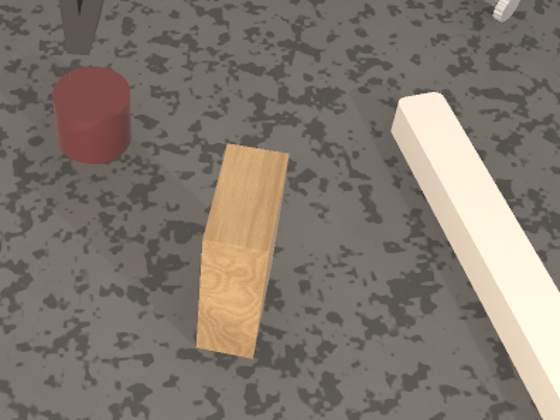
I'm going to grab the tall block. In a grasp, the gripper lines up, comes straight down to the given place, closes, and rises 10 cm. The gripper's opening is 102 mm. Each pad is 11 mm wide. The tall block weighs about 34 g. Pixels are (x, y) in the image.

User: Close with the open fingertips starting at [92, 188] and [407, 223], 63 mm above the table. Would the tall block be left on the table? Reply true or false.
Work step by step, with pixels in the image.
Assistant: Way in: clear.
The fingers overlap it by 3 mm from their tips.
Width at the pads: 21 mm
Once gripped, the pads press on it head-on.
Weight: about 34 g
Center of mass: [240, 255], 2 mm horizontally from the middle of where it's gripped
The pads can hold that.
Answer: false
